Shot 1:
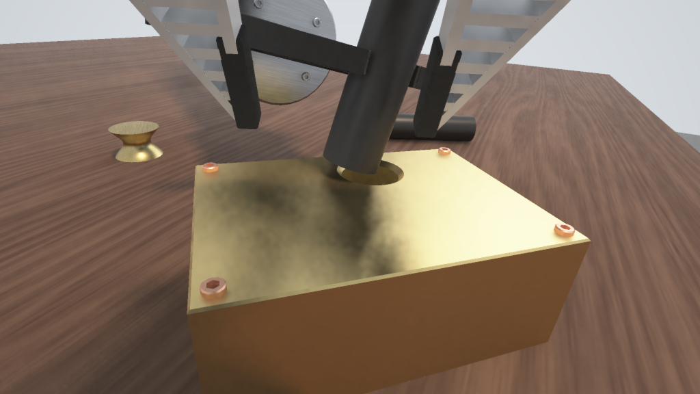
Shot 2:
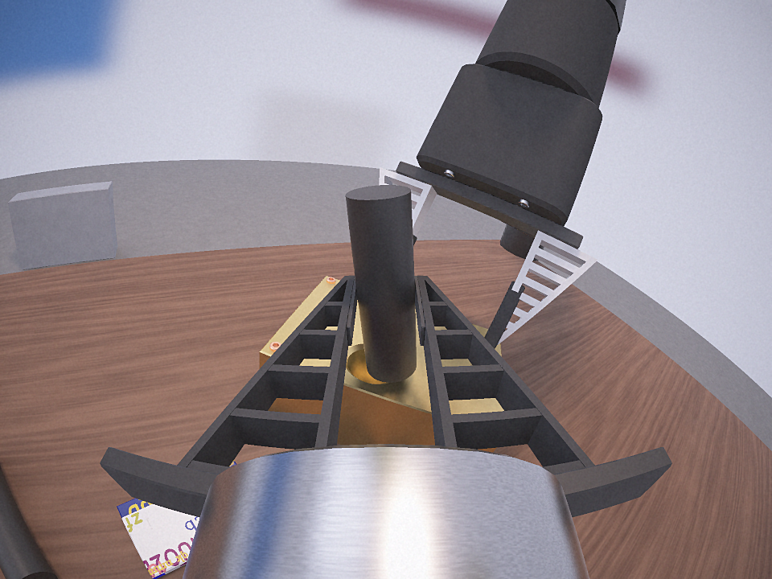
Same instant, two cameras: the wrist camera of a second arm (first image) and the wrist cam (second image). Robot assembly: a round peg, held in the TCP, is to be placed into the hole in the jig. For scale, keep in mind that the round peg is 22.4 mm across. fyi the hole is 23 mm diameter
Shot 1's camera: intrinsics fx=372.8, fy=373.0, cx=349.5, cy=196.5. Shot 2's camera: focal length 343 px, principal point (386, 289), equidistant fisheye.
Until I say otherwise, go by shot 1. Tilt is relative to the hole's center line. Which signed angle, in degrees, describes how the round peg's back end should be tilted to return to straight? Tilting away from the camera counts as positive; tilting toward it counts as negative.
-9°

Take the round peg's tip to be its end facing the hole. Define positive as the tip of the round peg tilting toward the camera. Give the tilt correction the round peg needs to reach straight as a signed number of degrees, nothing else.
-9

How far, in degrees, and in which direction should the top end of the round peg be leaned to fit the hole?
15° to the left

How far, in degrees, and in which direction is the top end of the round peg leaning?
15° to the right

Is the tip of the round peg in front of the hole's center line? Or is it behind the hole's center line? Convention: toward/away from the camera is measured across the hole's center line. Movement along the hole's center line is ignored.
in front

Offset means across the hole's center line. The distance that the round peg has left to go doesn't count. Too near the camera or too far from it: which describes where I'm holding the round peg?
Too near the camera.
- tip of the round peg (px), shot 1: (349, 163)
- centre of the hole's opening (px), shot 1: (370, 170)
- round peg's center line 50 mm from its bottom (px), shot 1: (394, 32)
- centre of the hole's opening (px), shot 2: (372, 362)
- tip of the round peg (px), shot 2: (391, 365)
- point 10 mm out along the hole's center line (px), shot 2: (377, 346)
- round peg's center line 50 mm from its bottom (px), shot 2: (383, 263)
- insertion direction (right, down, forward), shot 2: [-0.23, 0.84, 0.49]
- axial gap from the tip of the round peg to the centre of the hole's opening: 3.5 mm
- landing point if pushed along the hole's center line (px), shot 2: (389, 370)
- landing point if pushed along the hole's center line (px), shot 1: (349, 171)

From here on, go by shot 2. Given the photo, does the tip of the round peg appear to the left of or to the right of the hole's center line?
right

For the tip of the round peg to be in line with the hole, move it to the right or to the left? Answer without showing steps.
left
